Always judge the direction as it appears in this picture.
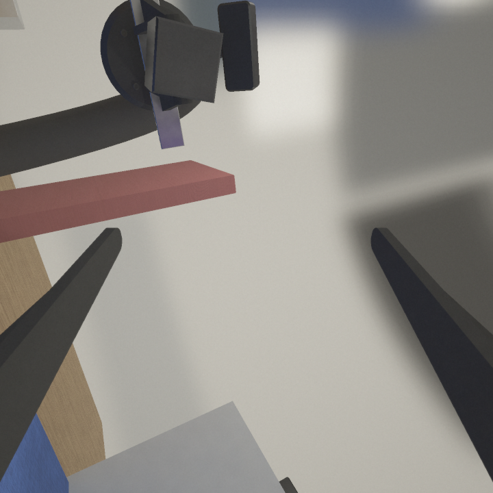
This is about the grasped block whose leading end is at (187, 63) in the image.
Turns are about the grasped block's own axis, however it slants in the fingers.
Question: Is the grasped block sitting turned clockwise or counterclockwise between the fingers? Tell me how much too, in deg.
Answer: 16.2° clockwise

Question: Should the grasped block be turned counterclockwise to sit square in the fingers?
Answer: Yes
